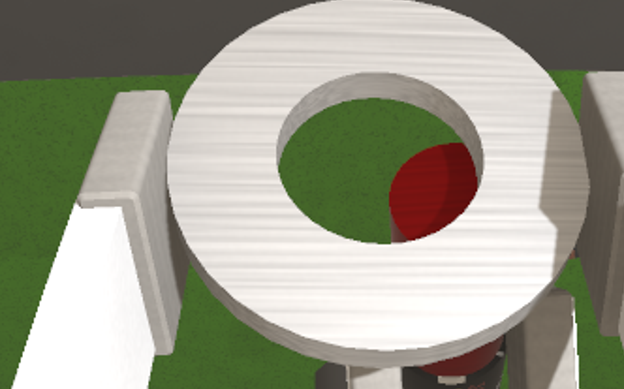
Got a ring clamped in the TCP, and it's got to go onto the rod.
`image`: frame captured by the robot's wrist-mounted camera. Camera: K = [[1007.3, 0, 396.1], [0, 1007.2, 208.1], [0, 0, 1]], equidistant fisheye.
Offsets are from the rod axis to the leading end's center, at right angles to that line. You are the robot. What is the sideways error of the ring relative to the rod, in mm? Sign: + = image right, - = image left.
-9 mm

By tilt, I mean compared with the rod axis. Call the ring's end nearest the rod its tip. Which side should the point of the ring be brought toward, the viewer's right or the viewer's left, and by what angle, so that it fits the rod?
The viewer's right, 5.8°

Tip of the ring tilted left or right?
Left

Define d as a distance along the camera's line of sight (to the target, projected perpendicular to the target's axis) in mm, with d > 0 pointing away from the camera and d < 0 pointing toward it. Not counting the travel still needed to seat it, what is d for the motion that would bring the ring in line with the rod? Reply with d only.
-1

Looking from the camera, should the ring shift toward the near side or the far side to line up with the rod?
Near side
